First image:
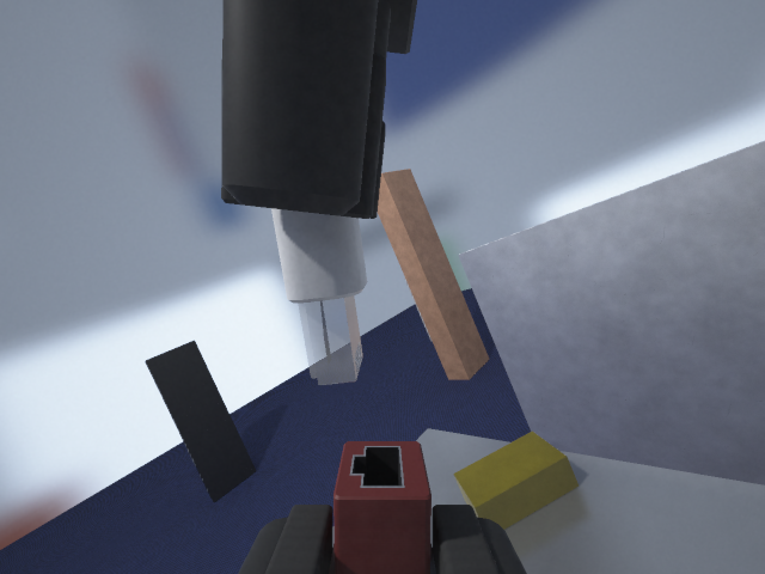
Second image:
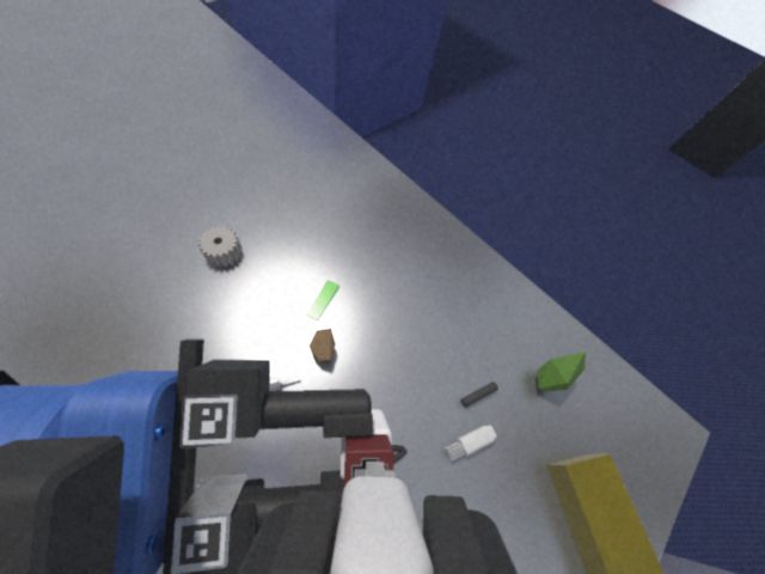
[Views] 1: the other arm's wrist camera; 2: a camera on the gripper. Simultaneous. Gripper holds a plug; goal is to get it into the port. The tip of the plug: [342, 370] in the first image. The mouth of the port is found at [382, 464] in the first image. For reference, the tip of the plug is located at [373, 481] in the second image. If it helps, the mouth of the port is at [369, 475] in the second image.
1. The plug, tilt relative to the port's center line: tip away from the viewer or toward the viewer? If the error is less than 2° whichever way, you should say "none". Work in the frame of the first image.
Away
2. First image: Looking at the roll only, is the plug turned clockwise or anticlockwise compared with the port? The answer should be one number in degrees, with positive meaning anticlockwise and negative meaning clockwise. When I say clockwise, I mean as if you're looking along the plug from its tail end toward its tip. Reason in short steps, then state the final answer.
Across its tip, its midline runs from [320, 372] to [365, 367]
Matched to the port, that would run from [319, 373] to [365, 367]
So it's rolled about 2° clockwise
So: -2
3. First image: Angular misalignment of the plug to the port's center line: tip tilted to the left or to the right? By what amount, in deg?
8° right
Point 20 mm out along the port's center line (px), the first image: [382, 364]
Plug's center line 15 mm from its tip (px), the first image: [330, 292]
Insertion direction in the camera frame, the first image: [0.00, 1.00, 0.08]
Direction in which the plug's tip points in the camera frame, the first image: [0.13, 0.98, 0.14]
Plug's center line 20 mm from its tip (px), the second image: [376, 514]
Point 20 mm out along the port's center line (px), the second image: [374, 510]
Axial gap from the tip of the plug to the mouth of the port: 19.0 mm
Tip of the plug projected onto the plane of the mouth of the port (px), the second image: [369, 453]
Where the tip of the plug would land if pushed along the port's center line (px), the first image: [343, 466]
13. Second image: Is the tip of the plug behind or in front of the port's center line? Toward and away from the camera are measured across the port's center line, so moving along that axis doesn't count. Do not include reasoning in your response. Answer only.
In front
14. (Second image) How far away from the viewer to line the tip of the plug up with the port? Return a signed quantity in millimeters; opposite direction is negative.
7.4
